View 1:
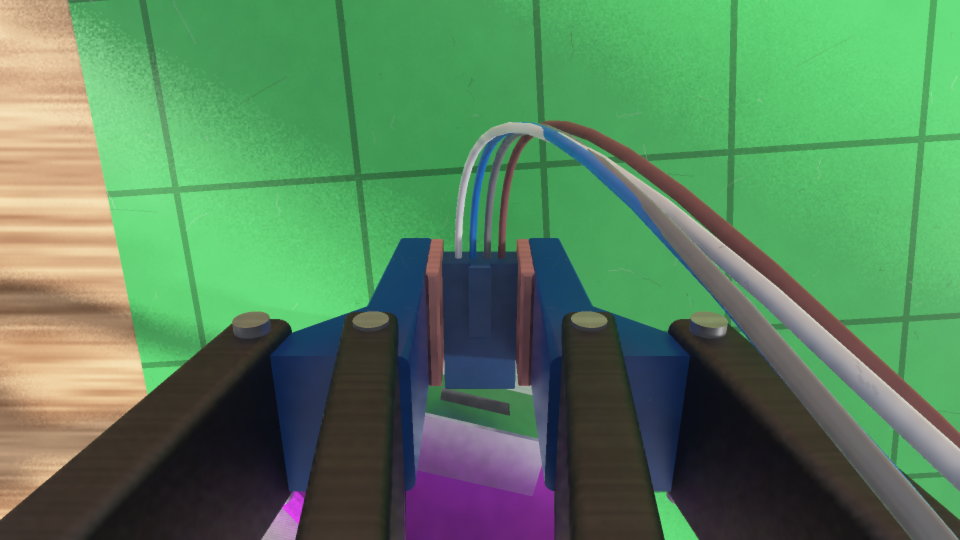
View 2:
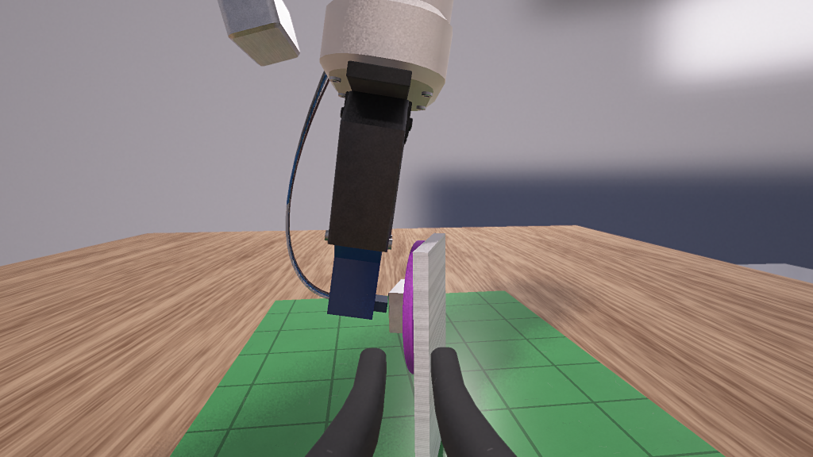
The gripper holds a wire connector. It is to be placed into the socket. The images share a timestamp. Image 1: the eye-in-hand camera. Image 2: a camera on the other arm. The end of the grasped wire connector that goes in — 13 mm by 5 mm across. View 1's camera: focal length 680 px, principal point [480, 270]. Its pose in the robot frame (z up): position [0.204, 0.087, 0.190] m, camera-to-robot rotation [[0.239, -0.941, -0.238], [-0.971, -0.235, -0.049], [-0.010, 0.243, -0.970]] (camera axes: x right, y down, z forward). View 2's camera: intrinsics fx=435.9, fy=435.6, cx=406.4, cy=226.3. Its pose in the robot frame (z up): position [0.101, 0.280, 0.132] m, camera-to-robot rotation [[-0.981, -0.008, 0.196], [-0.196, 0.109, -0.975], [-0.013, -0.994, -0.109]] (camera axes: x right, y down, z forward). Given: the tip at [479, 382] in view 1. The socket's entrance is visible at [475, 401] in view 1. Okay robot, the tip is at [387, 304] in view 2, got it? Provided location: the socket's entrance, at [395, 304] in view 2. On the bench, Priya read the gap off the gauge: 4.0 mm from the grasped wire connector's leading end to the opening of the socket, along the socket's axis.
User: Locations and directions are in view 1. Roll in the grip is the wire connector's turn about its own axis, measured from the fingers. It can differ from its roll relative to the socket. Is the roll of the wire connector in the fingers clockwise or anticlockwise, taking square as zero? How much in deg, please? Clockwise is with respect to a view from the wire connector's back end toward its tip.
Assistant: 0 degrees

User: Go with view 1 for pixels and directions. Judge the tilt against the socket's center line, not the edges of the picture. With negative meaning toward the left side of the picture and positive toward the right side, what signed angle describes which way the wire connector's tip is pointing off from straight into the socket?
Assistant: +13°

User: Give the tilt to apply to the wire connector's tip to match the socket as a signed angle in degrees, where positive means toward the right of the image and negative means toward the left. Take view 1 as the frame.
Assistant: -13°

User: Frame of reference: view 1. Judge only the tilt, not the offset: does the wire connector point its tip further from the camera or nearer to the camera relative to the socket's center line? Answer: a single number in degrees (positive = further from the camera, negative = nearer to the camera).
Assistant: 11

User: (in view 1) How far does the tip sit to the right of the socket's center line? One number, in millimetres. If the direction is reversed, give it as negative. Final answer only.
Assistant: -0.1
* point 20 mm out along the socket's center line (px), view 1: [501, 303]
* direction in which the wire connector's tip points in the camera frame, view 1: [0.00, 0.92, 0.40]
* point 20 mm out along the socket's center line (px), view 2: [356, 302]
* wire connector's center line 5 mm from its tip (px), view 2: [377, 302]
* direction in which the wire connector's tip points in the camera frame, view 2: [0.99, 0.14, 0.06]
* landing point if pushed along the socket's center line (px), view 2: [394, 304]
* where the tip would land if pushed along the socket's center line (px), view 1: [474, 401]

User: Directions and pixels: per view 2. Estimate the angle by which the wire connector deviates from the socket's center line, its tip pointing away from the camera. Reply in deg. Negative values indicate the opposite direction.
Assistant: 16
